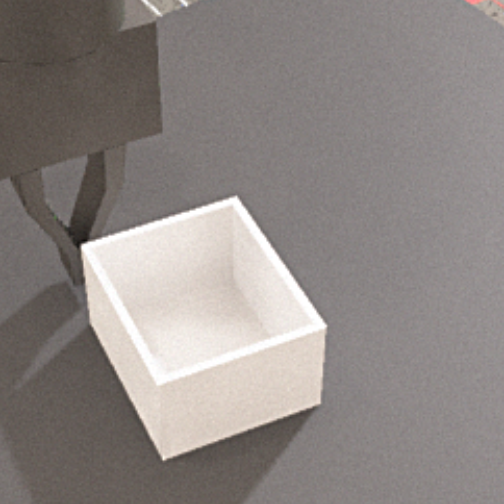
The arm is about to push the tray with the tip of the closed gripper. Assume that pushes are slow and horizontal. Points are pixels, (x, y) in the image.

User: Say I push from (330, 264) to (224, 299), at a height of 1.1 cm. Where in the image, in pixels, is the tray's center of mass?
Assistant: (201, 332)

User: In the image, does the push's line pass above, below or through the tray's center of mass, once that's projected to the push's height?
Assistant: Above it

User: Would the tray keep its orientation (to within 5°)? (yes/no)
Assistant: no
